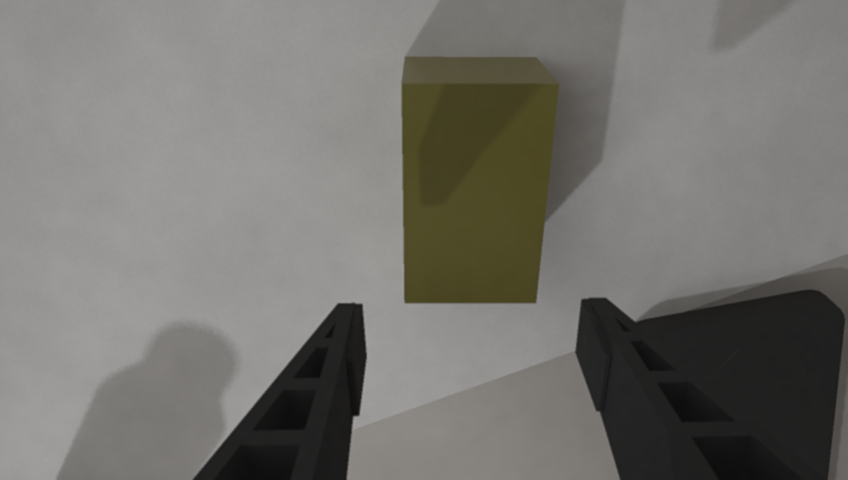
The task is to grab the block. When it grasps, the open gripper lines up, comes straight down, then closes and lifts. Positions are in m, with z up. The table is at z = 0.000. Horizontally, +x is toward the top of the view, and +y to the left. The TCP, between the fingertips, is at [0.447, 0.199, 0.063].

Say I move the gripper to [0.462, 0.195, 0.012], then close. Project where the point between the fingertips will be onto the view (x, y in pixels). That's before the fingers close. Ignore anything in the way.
[473, 192]

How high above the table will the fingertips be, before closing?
0.012 m

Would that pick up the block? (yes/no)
yes
